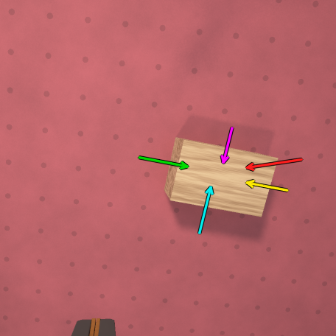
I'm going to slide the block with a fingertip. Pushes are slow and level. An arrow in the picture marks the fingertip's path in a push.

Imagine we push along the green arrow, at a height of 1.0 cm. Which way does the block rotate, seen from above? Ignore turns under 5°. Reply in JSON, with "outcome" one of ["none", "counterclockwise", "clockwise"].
{"outcome": "none"}
